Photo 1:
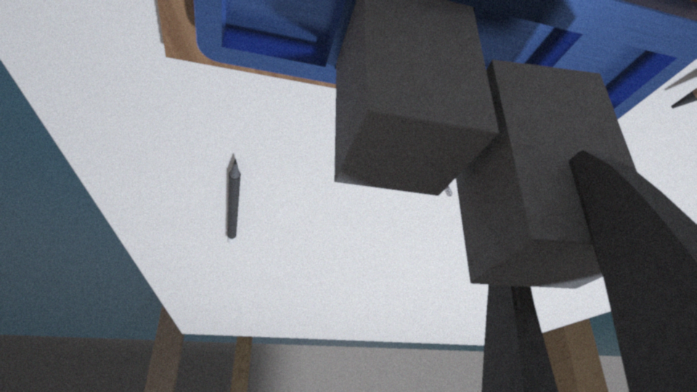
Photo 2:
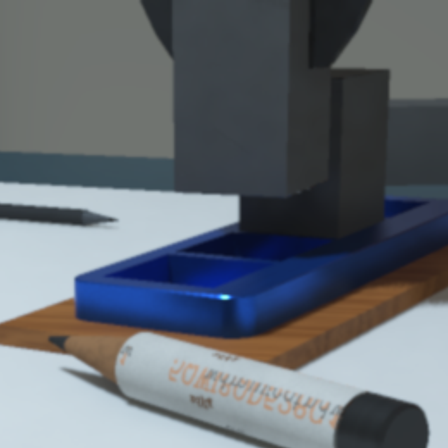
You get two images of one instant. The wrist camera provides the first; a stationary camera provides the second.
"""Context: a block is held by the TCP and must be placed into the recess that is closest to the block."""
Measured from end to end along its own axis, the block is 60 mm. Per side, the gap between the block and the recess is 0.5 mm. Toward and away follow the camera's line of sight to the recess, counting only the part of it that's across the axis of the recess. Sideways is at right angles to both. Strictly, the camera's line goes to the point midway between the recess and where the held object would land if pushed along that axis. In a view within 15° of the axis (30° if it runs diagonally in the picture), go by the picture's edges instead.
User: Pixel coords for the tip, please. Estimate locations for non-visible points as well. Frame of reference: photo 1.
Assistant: [517, 103]
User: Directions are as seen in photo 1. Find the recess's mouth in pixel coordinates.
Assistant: [503, 63]
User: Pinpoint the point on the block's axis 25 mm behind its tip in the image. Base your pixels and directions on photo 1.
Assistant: [532, 164]
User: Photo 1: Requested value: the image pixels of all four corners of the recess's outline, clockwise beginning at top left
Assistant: [485, 9], [583, 34], [517, 104], [434, 88]
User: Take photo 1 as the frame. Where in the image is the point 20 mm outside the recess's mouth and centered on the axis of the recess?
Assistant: [513, 105]
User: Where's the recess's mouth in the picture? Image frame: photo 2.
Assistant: [255, 245]
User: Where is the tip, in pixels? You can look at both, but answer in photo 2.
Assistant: [252, 186]
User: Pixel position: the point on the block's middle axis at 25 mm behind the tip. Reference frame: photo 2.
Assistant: [253, 103]
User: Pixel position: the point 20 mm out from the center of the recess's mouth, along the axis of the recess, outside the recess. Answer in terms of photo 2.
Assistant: [255, 182]
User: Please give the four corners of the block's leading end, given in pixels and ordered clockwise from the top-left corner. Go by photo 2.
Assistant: [174, 193], [221, 176], [328, 180], [286, 198]
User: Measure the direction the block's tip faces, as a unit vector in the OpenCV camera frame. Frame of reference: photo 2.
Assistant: [0.04, 0.93, 0.37]
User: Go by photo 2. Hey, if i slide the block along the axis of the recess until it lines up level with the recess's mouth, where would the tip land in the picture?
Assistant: [251, 247]
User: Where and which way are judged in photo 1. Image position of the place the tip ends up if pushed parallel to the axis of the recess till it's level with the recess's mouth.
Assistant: [508, 64]
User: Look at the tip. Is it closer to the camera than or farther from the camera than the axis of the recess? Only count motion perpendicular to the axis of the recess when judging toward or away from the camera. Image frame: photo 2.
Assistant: Closer
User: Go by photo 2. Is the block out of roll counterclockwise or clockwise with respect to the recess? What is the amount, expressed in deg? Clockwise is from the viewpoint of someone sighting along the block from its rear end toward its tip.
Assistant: 6 degrees counterclockwise
